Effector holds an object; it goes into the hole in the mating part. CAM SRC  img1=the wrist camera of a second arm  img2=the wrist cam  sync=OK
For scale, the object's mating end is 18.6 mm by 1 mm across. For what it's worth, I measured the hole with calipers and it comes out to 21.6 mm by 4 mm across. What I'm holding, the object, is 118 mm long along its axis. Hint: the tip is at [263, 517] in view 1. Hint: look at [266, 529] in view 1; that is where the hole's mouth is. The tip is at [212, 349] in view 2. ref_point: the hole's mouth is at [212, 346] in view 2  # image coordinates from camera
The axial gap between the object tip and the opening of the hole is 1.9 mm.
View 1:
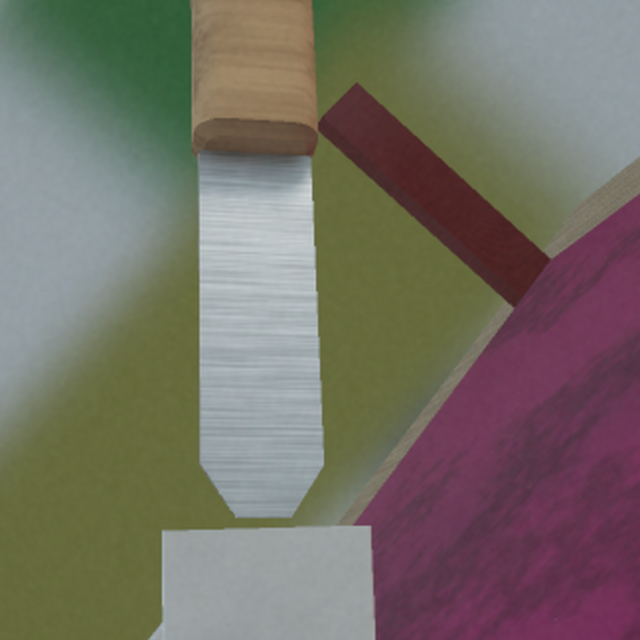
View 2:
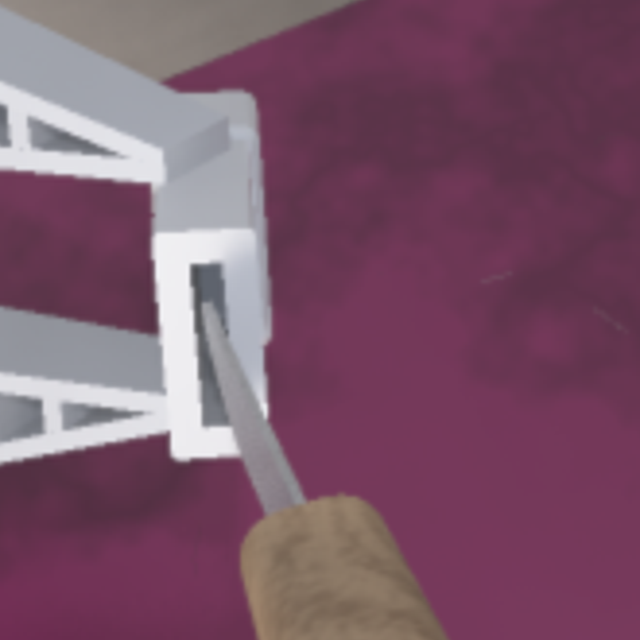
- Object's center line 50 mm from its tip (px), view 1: [256, 216]
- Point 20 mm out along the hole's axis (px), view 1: [262, 396]
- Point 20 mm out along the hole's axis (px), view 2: [213, 413]
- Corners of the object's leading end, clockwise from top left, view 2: [202, 319], [207, 318], [222, 379], [217, 380]
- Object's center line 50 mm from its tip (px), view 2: [295, 534]
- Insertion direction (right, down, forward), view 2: [-0.14, -0.40, 0.91]
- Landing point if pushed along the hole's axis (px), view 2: [212, 343]
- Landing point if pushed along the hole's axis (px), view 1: [263, 530]

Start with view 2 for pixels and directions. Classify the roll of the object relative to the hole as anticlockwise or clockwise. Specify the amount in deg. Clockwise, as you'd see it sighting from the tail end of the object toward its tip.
Anticlockwise, 8.3 deg

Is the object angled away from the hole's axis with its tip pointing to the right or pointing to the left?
Left

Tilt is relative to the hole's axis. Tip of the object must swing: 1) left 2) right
2

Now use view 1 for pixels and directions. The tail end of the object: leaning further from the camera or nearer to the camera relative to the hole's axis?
Further

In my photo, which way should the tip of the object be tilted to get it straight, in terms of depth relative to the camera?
Away from the camera
